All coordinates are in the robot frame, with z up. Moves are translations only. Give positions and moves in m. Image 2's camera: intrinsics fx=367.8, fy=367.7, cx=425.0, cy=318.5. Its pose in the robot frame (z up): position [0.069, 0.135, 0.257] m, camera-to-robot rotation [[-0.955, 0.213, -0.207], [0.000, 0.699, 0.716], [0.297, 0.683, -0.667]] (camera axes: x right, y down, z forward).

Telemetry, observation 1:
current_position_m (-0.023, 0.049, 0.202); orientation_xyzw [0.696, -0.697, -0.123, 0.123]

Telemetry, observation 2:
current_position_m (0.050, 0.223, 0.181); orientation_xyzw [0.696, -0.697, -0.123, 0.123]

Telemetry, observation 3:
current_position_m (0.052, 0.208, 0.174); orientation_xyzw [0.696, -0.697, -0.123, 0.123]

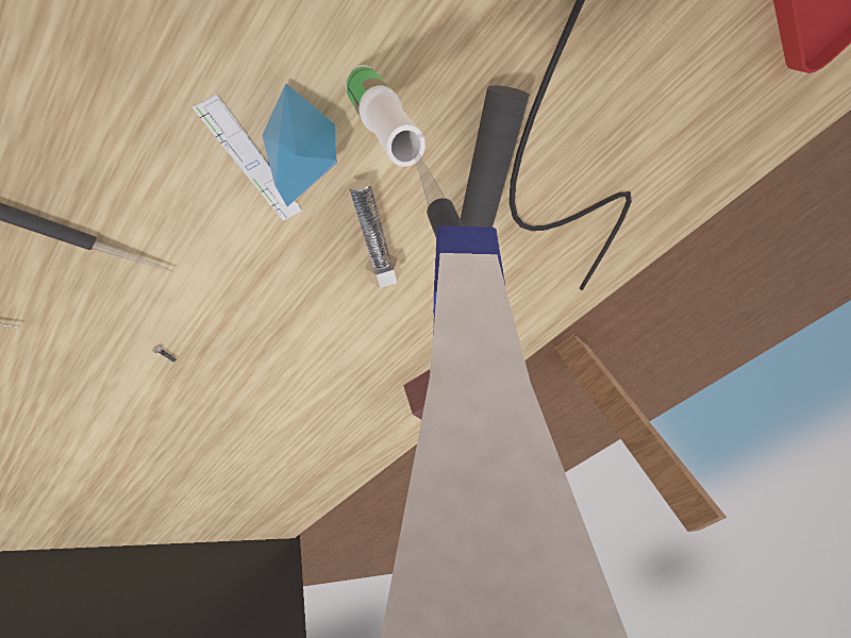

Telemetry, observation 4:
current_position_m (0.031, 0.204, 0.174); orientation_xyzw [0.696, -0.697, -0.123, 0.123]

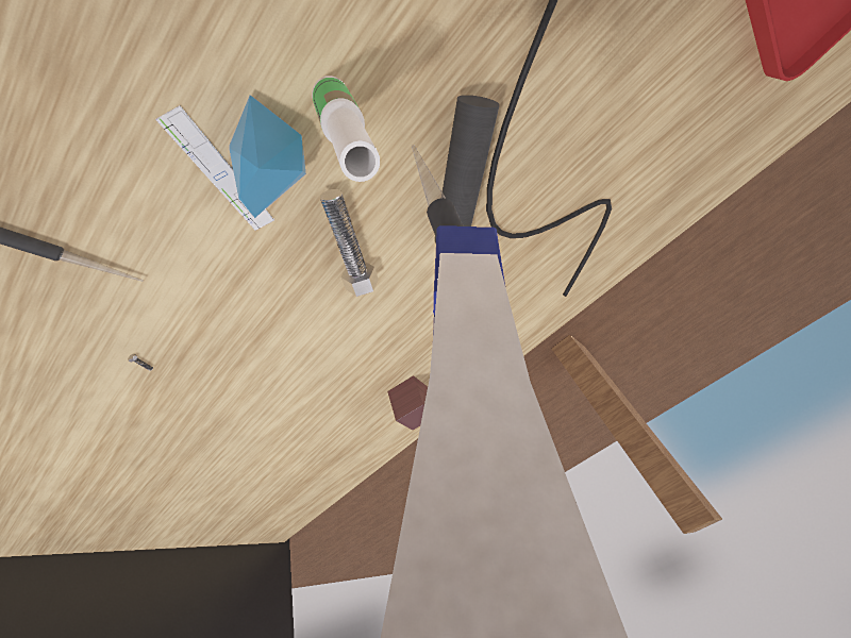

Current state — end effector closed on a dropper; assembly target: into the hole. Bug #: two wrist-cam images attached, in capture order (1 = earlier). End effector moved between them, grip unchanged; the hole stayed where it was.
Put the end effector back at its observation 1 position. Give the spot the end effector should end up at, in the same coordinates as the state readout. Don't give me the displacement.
(-0.023, 0.049, 0.202)
